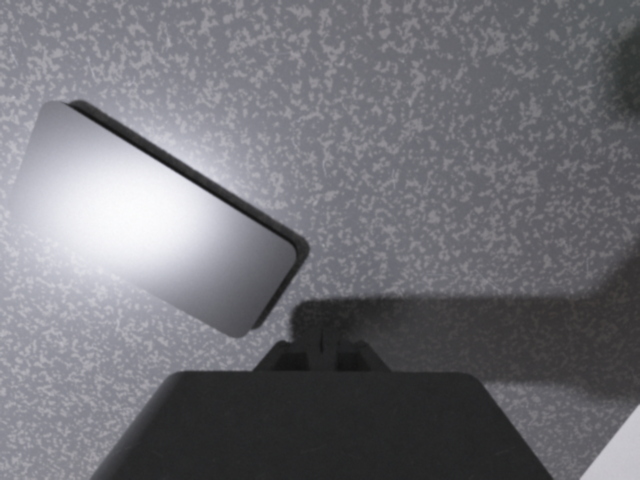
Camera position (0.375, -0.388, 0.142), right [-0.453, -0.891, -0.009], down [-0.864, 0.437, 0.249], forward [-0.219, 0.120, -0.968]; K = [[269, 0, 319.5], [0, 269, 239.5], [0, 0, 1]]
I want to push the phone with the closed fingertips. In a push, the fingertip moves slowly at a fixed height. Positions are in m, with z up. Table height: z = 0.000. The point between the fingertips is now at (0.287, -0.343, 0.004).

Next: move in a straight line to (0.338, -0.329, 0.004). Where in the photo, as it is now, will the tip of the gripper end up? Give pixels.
(256, 282)

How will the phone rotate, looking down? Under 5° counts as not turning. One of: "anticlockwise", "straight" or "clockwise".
straight

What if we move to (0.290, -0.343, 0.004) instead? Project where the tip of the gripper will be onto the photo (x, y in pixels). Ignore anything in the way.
(319, 340)
